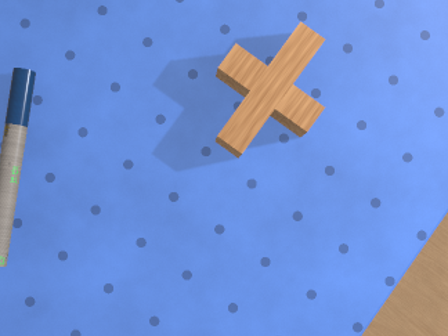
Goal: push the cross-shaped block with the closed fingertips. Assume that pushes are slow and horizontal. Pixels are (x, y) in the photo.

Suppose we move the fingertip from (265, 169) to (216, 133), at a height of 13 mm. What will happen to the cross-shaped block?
It slides, and turns clockwise by about 30° (seen from above).
